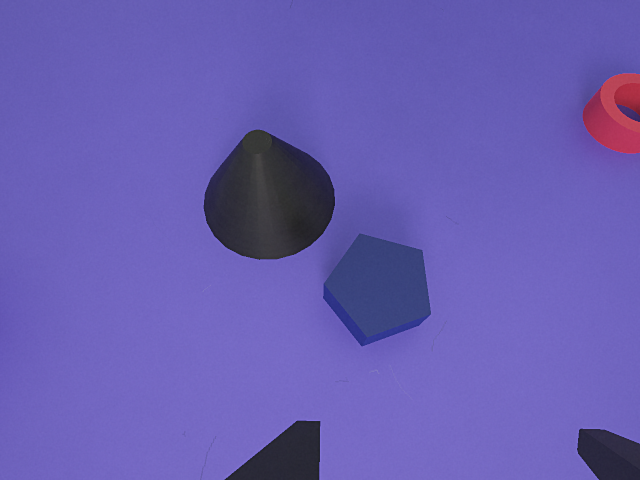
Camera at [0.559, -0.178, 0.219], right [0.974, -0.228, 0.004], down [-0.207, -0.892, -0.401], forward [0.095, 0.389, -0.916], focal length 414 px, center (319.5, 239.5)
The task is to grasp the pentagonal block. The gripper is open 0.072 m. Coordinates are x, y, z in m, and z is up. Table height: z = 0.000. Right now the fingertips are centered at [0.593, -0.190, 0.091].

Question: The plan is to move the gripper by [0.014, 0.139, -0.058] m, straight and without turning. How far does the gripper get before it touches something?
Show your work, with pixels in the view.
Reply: Path of the gripper's tip: [448, 436] to [353, 149]
Height above the table: 0.091 m to 0.033 m
After 0.126 m, a finger hits the plastic cone at [277, 167].
Answer: About 0.126 m

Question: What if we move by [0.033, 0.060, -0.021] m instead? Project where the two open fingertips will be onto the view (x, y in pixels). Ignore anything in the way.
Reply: [365, 245] and [550, 250]

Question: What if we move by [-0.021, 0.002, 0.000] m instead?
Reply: [244, 445] and [505, 452]

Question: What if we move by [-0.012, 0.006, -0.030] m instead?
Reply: [282, 419] and [489, 425]

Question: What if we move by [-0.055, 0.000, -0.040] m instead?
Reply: [168, 468] and [370, 474]
